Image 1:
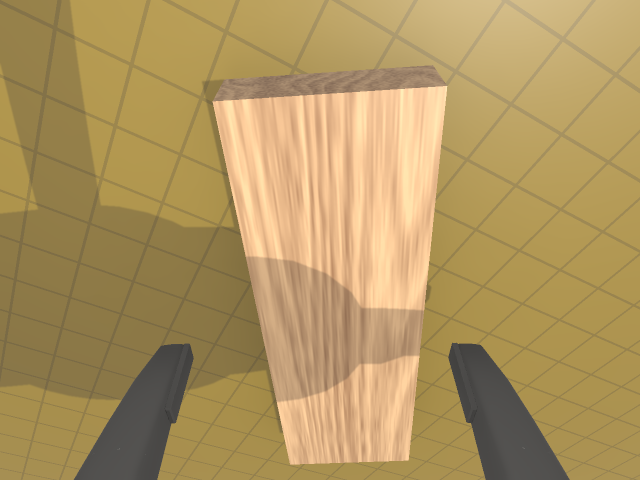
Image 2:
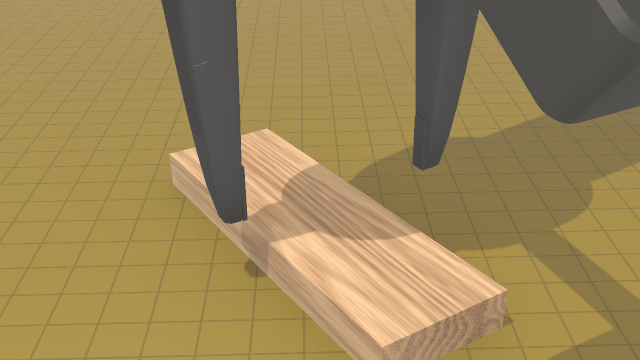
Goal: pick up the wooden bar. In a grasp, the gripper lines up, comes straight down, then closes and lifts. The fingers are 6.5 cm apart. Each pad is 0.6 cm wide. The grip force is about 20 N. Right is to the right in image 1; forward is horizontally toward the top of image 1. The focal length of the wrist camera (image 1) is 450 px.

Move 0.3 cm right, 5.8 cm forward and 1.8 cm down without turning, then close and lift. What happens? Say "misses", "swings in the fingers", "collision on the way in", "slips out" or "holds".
holds

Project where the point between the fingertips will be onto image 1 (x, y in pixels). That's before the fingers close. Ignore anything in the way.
(333, 100)
